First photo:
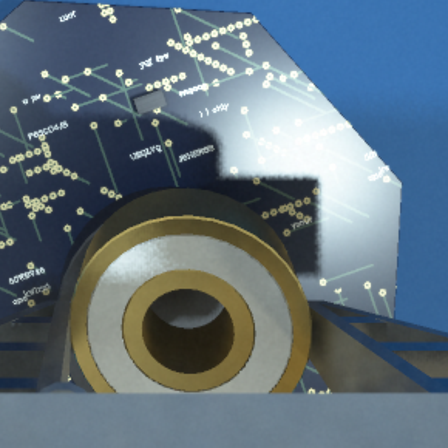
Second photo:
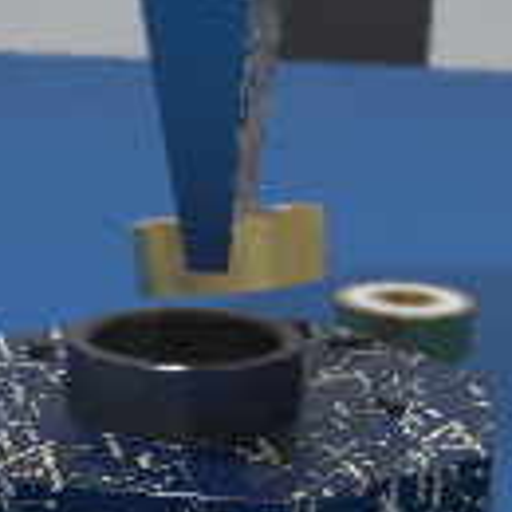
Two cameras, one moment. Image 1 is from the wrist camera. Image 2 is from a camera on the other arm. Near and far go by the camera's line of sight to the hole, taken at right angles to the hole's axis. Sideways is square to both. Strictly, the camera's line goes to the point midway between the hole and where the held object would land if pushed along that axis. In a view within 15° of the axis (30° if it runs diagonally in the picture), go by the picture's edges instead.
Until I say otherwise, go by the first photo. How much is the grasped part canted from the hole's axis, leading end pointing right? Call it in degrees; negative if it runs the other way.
10
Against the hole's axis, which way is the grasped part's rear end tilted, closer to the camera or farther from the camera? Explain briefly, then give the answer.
Leading end at [186, 290]
10 mm back along its center line: [187, 321]
If it were straight, that would be at [195, 311]
The difference has a component of 6.3 px farther from the camera
At about 6.59 px/mm, that's 6.3 / 6.59 = 1.0 mm
Its rear end leans asin(1.0 / 10) = 6° that way, so its leading end points closer to the camera
So: Farther
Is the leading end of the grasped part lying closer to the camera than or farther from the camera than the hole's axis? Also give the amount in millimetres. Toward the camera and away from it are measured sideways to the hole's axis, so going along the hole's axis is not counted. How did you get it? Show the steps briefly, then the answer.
The first photo: leading end at [186, 290], hole at [178, 321]
The second photo: leading end at [234, 284], hole at [186, 334]
Let g be the gap along the axis, d the offset away from the first photo's camera, and s the offset to the right in the first photo
s ≈ 3.3 mm
In the first photo it looks -4.0 mm out along the axis: 0.36 g + 0.93 d - 0.03 s = -4.0
In the second photo it looks 9.6 mm out along the axis: 0.96 g - 0.07 d - 0.25 s = 9.6
Solving: g = 10.3 mm, d = -8.2 mm
So: Closer, 8.2 mm
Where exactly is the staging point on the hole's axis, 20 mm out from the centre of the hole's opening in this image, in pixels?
[196, 369]
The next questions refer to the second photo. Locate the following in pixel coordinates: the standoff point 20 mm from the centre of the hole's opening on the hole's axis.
[187, 229]
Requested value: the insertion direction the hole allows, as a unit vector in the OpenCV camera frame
[-0.05, 0.93, 0.37]
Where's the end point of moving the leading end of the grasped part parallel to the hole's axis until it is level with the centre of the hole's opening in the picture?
[233, 337]
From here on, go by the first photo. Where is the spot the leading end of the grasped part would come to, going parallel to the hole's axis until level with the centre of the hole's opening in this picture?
[177, 272]
